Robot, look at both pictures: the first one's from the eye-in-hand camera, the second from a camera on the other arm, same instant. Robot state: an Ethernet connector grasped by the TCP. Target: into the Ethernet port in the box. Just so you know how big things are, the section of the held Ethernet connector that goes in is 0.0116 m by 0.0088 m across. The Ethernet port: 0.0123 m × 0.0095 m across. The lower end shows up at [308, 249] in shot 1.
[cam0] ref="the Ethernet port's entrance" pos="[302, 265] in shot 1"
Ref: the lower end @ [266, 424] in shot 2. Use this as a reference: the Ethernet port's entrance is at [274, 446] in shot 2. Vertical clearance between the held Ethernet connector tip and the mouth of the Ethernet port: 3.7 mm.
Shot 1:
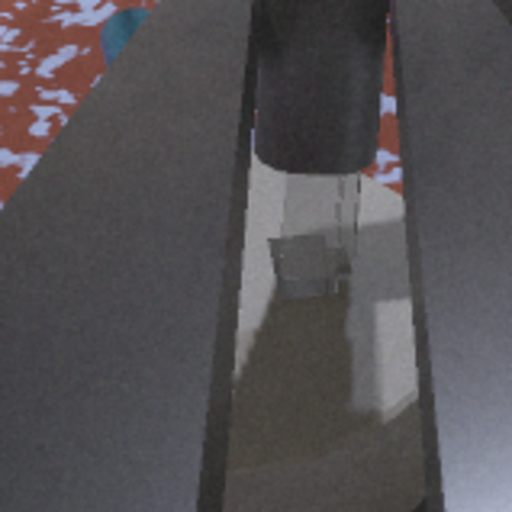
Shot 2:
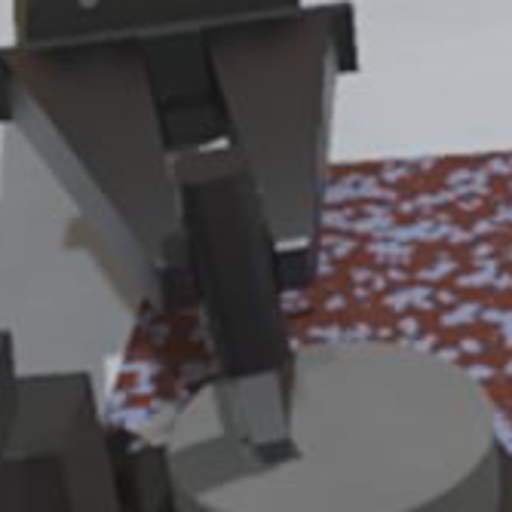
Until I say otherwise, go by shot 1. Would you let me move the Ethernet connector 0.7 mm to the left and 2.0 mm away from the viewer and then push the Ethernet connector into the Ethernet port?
No. Tilt the Ethernet connector's rear end 3 deg to the left, pivoting on its lower end. Twist it 9 deg anticlockwise, as seen from its rear end. Then make that move, and guide it straight in.
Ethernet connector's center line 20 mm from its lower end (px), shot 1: [318, 106]
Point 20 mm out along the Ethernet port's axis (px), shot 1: [302, 125]
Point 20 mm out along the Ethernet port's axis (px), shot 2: [261, 353]
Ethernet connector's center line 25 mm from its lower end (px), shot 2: [241, 308]
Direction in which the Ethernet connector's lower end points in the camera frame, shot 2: [0.14, 0.88, 0.46]
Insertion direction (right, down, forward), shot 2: [0.09, 0.89, 0.45]
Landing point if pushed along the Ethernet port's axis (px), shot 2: [268, 441]
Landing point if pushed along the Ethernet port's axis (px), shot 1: [308, 275]
